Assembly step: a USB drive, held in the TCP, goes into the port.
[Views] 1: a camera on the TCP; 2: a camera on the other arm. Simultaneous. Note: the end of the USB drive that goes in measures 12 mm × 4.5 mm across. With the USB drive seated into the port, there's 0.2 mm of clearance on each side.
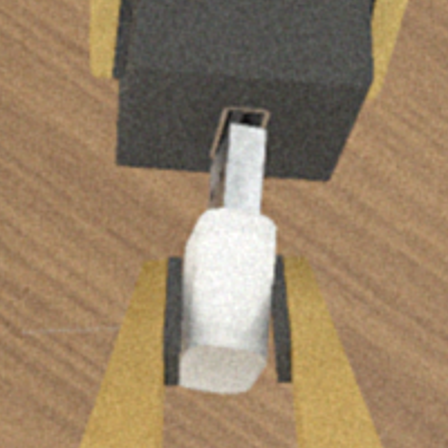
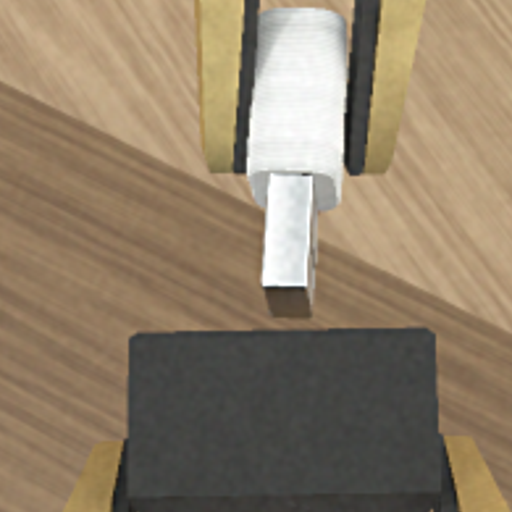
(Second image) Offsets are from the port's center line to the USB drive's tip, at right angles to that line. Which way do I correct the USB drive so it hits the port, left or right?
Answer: left
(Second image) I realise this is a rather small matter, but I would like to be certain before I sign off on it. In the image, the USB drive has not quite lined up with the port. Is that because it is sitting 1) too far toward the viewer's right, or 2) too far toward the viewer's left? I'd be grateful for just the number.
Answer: 1
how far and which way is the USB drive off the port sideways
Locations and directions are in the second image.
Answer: 0.9 mm right
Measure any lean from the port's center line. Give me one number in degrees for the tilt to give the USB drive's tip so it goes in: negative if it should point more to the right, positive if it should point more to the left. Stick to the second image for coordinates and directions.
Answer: -4°
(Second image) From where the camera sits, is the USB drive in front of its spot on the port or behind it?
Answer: in front
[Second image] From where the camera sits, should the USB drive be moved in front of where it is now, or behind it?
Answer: behind
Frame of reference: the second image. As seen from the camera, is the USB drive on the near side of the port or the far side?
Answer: near
